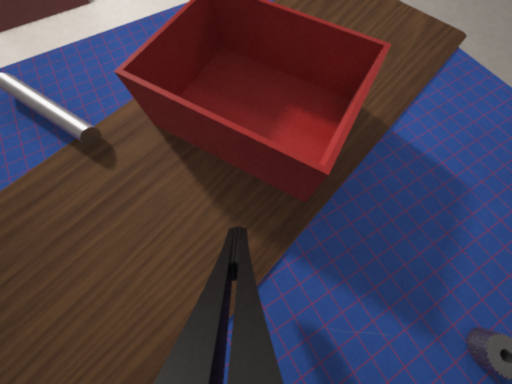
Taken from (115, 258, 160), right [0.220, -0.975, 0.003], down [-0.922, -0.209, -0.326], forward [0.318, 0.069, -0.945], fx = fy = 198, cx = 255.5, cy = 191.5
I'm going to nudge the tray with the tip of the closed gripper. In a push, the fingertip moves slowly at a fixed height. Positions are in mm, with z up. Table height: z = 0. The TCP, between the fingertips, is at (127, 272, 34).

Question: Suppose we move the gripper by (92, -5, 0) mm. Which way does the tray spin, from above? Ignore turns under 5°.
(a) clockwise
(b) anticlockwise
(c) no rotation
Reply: b

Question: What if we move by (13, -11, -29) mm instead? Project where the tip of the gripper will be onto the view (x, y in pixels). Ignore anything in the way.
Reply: (259, 225)

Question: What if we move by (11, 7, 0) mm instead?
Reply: (232, 214)
